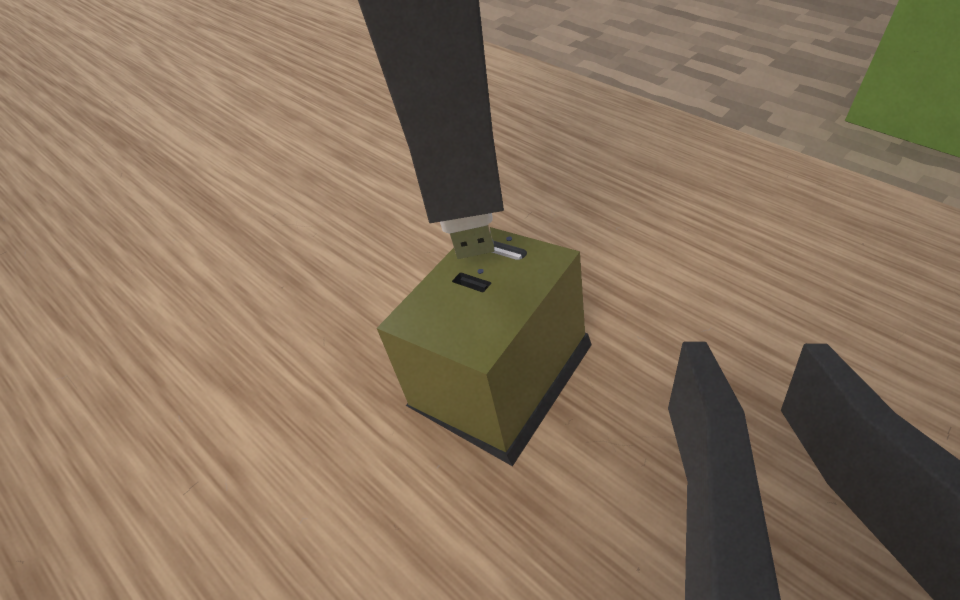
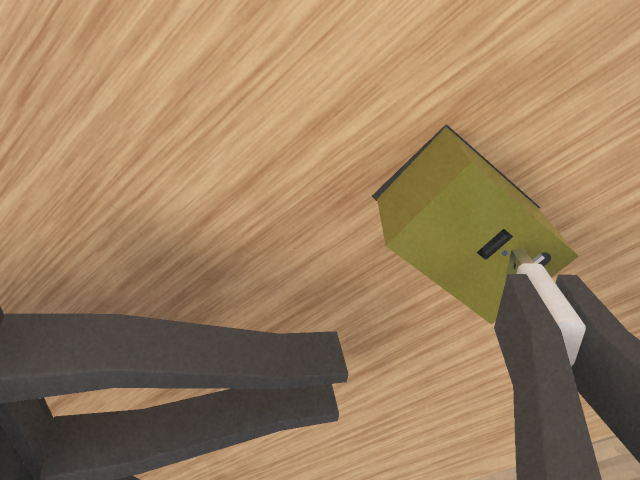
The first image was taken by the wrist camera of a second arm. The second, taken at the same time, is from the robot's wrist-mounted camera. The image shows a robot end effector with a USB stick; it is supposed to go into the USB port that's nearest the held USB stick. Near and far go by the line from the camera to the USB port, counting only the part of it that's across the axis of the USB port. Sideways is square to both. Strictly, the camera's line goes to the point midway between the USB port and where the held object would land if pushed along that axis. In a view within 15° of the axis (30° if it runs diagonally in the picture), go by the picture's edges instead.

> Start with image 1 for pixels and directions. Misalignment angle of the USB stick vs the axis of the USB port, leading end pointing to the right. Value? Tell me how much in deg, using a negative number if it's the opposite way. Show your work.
Leading end at (475, 251)
10 mm back along its center line: (468, 226)
If it were straight, that would be at (470, 226)
The difference has a component of 1.4 px to the left
At about 3.31 px/mm, that's 1.4 / 3.31 = 0.4 mm
Its back end leans asin(0.4 / 10) = 2° that way, so its leading end points to the right
So: 2
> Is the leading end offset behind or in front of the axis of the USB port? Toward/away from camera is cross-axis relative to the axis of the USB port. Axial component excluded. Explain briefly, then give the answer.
Image 1: leading end at (475, 251), USB port at (471, 282)
Image 2: leading end at (514, 264), USB port at (494, 244)
Let g be the gap along the axis, d the offset away from image 1's camera, and s the offset to the right in image 1
s ≈ 3.5 mm
In image 1 it looks 9.1 mm out along the axis: 0.75 g + 0.66 d - 0.01 s = 9.1
In image 2 it looks 2.4 mm across the axis (right is positive): 0.86 d - 0.51 s = 2.4
Solving: g = 7.9 mm, d = 4.9 mm
So: behind
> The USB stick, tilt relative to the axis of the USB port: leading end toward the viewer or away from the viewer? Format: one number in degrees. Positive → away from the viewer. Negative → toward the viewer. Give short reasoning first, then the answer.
If it were straight, the USB stick would be seen about 51° from end-on
It's seen about 50° from end-on
Its back end leans 51 - 50 = 1° toward the viewer, so its leading end points away from the viewer
So: 1
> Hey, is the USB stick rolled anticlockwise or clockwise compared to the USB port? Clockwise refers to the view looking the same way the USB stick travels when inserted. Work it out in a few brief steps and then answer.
Across its leading end, its midline runs from (457, 255) to (494, 247)
Matched to the USB port, that would run from (460, 246) to (491, 255)
So it's rolled about 38° anticlockwise
So: anticlockwise
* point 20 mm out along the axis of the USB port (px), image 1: (459, 232)
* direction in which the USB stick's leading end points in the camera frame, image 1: [0.20, 0.68, 0.70]
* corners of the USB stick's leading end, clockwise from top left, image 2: (511, 248), (525, 249), (517, 279), (504, 279)
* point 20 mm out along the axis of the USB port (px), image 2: (513, 276)
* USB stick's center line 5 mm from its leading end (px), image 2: (519, 272)
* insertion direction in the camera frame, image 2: [0.02, -0.49, 0.87]
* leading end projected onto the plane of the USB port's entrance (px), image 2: (507, 252)
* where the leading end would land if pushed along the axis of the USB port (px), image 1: (479, 270)
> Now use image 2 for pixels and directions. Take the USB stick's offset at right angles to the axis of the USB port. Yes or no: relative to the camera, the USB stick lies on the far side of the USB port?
Yes
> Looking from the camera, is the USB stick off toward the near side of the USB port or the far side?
Far side
